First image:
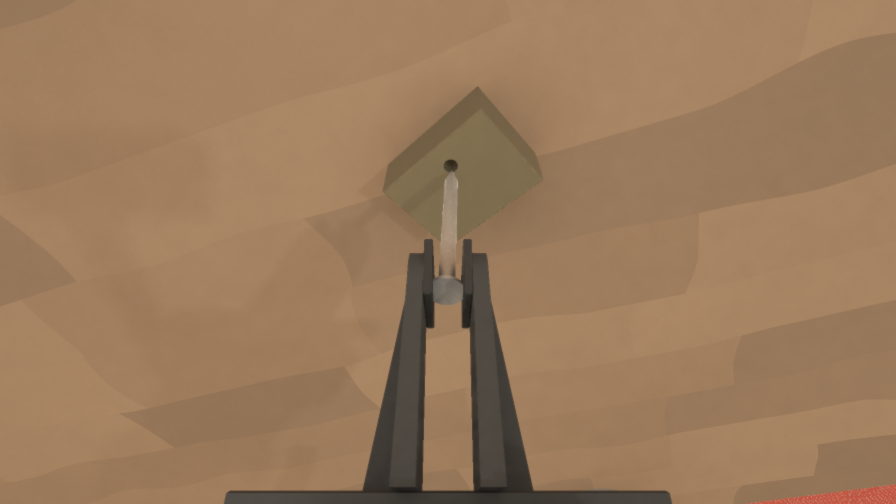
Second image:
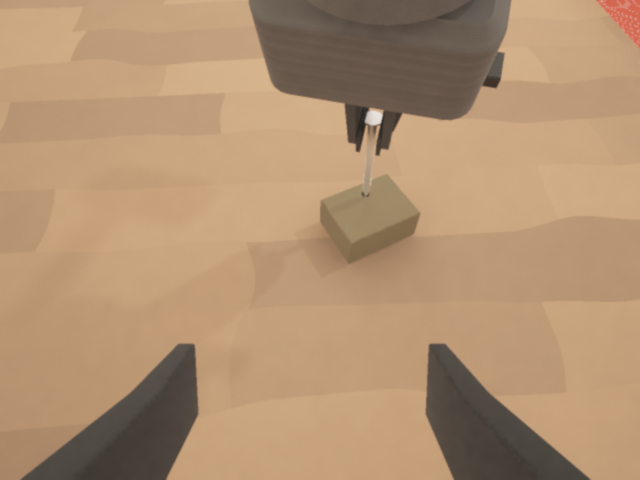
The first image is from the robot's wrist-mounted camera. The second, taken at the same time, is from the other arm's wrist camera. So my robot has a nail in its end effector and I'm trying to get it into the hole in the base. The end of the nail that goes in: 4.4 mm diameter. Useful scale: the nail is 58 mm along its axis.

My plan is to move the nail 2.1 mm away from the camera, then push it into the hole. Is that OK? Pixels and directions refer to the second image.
Yes. It's already straight, so go ahead.
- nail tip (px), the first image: (451, 171)
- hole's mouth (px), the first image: (450, 166)
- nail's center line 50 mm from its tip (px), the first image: (447, 270)
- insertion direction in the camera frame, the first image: [0.00, -0.63, 0.77]
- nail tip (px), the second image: (365, 196)
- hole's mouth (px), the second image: (365, 193)
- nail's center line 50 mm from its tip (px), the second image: (371, 130)
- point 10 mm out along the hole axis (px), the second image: (367, 182)
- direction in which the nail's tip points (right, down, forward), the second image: [0.03, 0.56, 0.83]
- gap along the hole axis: 0.2 mm
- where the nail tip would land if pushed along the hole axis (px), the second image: (365, 196)
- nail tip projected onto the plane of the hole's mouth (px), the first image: (451, 171)
